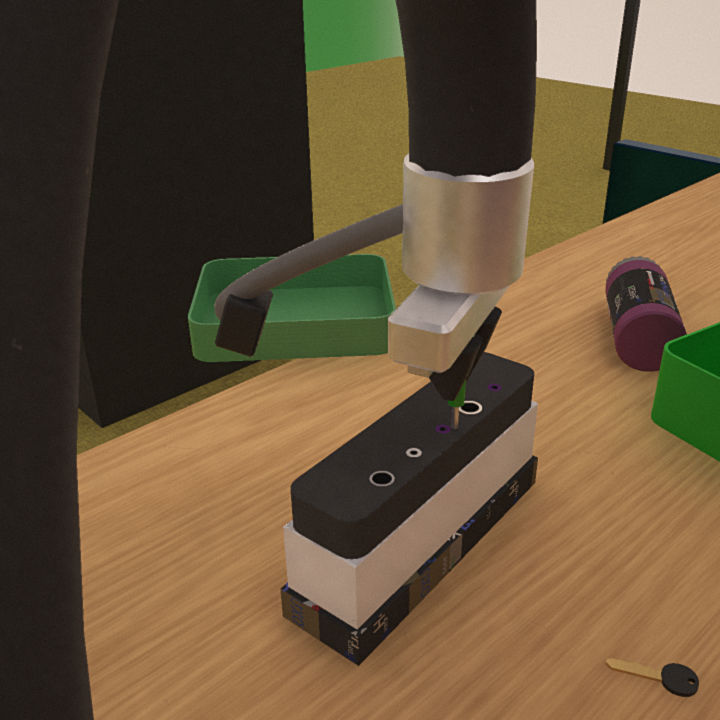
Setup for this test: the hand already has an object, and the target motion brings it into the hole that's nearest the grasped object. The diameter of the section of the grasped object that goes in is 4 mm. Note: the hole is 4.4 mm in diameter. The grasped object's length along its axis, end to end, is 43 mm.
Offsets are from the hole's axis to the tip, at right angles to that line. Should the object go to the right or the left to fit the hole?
It should go to the left.
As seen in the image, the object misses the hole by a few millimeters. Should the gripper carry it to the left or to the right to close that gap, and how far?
To the left, 6.8 mm
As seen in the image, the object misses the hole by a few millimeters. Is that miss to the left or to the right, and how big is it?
To the right, 6.8 mm
